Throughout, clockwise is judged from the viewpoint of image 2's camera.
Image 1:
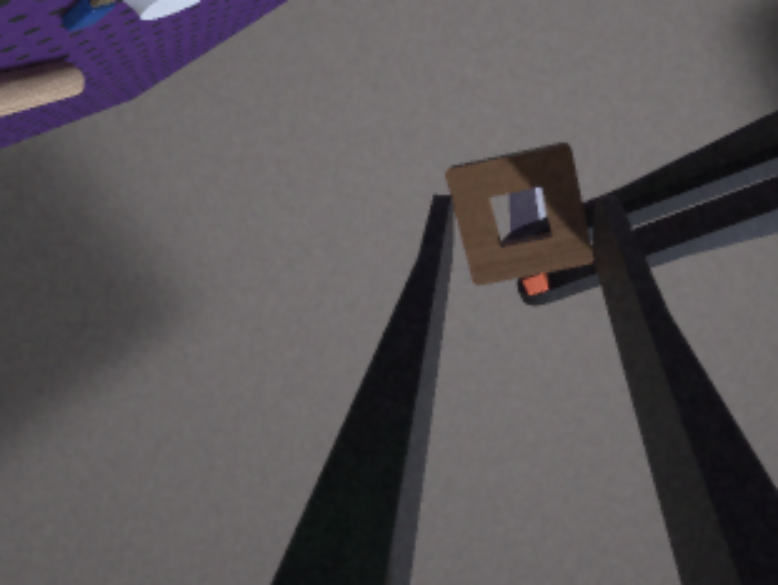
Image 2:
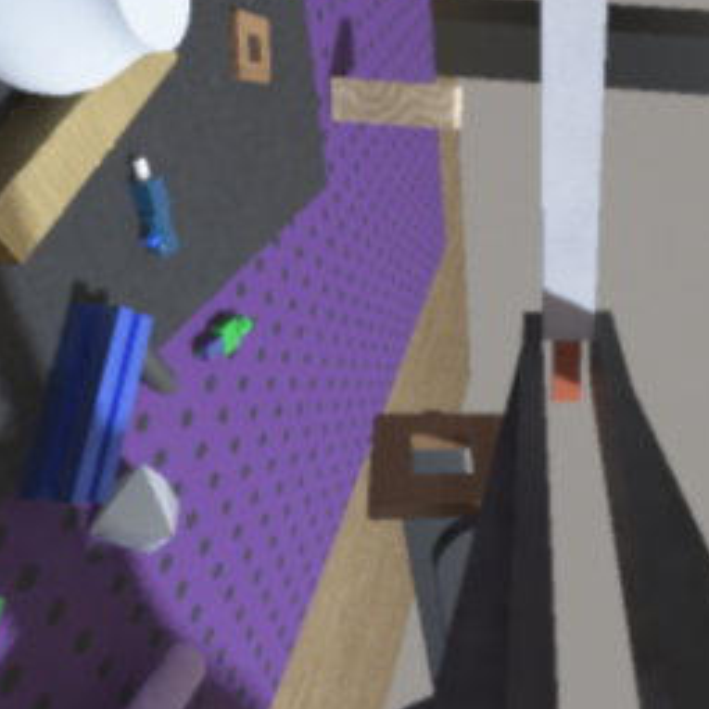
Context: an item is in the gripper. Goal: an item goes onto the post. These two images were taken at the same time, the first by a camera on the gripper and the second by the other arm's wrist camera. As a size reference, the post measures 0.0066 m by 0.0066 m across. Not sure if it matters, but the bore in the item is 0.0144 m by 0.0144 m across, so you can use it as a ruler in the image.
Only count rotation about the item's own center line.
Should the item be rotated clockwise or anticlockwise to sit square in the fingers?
anticlockwise
